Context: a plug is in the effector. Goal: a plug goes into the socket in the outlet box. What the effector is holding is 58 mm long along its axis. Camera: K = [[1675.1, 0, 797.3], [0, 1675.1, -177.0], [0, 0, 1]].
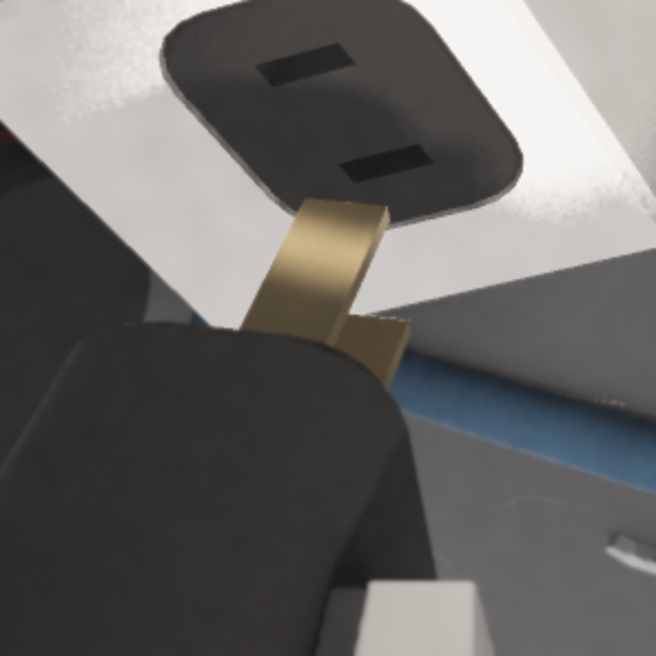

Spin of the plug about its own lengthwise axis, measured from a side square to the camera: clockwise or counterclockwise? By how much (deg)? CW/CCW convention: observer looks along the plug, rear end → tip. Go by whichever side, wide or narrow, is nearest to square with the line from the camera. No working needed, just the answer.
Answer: 24° counterclockwise
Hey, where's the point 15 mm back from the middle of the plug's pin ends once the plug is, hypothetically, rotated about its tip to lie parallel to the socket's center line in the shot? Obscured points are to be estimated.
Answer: [318, 444]
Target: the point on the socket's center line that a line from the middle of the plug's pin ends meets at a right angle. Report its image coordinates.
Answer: [317, 224]
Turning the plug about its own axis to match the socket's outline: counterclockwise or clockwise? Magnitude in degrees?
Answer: 20° counterclockwise
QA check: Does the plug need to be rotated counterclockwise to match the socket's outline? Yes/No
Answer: Yes
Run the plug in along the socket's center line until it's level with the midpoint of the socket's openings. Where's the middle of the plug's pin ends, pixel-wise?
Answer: [387, 155]
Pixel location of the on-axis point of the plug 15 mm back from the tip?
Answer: [286, 430]
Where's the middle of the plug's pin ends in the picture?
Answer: [361, 263]
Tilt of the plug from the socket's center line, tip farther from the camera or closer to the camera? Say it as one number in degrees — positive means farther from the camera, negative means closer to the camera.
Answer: +3
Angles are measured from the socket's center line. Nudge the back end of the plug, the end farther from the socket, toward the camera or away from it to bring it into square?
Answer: Away from it
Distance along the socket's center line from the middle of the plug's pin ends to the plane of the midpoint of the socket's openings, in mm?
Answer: 10 mm
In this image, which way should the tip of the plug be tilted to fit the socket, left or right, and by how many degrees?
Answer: Left, 9 degrees
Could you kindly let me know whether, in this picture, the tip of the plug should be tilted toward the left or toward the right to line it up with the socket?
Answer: The tip should be tilted toward the left.
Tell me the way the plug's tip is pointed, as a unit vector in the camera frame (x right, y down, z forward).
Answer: [0.13, -0.55, 0.82]
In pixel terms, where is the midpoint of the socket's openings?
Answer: [346, 115]
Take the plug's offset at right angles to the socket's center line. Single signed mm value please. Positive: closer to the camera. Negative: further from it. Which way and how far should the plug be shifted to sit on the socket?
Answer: 4
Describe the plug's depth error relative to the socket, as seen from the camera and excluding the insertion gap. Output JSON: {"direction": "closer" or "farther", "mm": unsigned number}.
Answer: {"direction": "farther", "mm": 4}
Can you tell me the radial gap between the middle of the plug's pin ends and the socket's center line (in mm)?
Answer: 5
